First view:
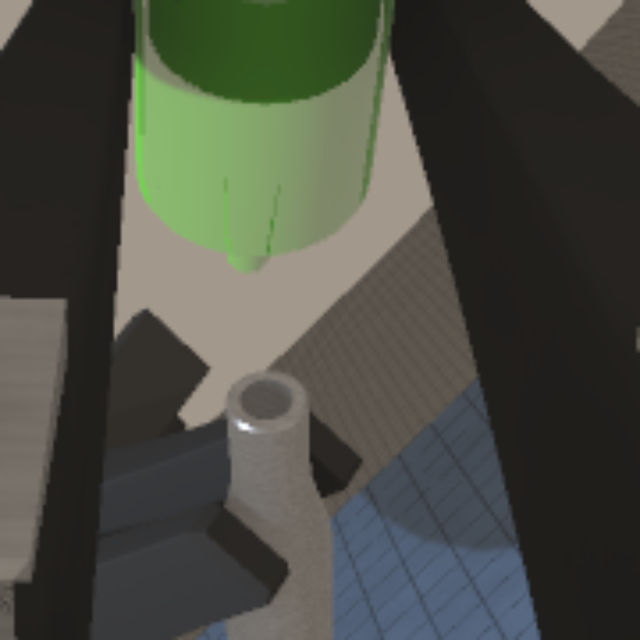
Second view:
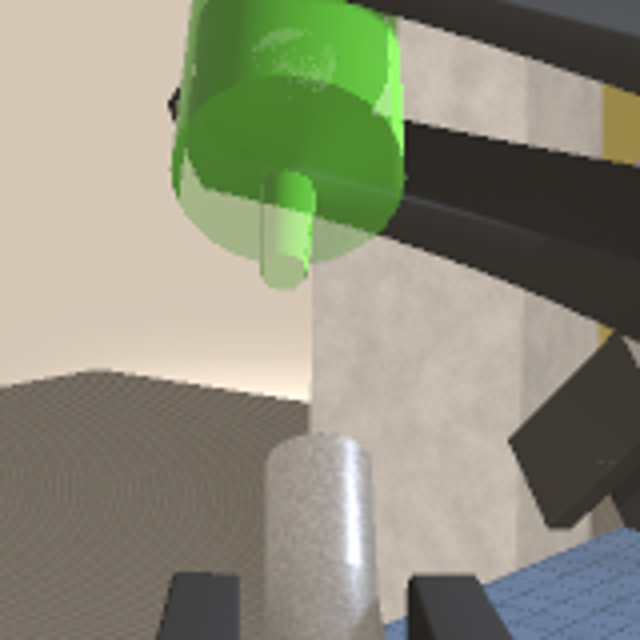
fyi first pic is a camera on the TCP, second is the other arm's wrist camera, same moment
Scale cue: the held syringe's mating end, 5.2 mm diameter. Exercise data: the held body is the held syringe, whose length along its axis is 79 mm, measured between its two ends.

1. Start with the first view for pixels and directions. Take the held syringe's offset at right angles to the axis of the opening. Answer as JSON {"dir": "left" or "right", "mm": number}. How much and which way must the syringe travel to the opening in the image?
{"dir": "right", "mm": 1}
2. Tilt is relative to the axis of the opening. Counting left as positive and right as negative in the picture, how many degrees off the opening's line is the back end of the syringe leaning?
-5°
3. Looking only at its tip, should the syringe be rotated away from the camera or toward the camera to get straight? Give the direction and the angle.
Toward the camera, 7°
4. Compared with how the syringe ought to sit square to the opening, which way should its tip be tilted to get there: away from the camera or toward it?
Toward it
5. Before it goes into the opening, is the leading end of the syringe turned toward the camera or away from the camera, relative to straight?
away
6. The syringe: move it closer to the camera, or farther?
Closer
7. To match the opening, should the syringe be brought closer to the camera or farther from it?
Closer
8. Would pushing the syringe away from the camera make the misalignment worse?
Yes
